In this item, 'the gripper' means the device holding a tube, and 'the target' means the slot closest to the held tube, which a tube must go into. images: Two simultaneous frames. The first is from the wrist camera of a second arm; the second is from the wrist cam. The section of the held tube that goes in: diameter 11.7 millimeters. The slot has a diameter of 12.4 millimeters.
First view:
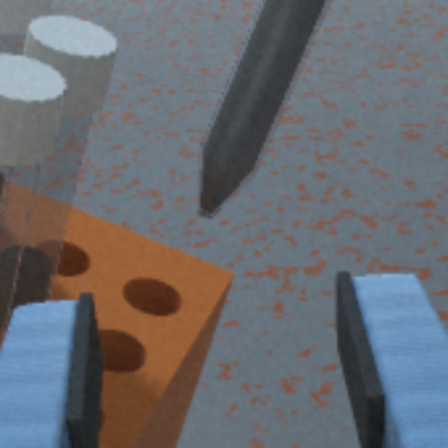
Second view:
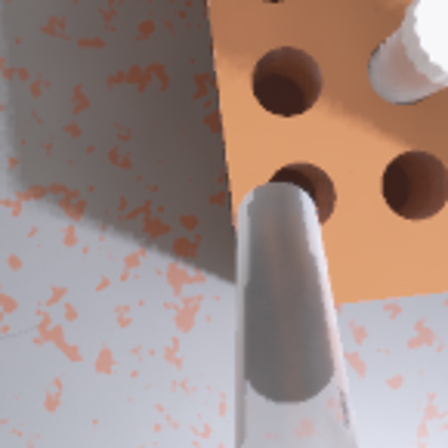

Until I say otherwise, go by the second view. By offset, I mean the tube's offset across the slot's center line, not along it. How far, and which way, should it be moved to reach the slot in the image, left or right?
5.4 mm right

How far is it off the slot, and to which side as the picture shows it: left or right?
5.4 mm to the left

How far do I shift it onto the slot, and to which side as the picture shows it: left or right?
5.4 mm to the right

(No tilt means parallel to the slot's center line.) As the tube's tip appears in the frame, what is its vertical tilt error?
Tip tilted up
